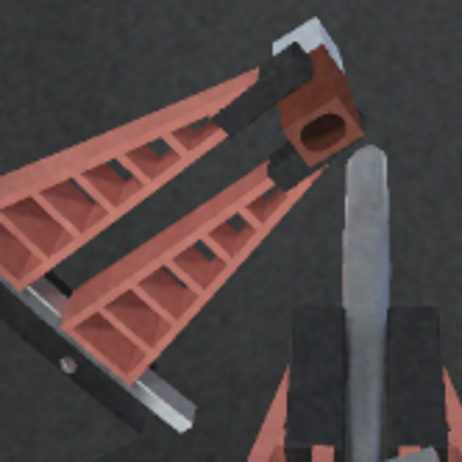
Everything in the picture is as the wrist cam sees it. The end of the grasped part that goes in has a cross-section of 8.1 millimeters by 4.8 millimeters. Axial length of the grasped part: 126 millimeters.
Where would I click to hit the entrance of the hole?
(323, 132)

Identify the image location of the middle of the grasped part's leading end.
(366, 153)

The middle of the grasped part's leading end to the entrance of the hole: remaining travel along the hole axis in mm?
20.7 mm

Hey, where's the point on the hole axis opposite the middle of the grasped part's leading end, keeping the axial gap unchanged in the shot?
(332, 174)

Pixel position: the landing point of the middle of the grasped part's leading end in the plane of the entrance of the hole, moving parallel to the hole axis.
(354, 112)

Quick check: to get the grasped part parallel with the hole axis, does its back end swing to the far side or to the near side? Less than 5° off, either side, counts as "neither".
neither

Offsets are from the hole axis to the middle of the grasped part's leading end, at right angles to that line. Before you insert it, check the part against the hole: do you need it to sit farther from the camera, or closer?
Farther

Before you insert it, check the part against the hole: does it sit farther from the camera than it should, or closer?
Closer

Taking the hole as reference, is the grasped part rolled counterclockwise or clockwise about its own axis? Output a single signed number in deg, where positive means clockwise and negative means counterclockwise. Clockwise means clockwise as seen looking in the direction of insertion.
+6

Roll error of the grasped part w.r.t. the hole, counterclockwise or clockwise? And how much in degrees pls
clockwise, 6°

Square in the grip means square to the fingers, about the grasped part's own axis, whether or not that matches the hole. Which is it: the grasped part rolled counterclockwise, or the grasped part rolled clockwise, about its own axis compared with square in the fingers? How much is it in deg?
counterclockwise, 26°

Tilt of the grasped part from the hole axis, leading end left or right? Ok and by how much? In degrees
right, 8°

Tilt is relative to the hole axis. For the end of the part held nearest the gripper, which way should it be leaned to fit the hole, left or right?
right

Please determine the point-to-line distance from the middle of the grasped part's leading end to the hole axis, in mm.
8.3 mm
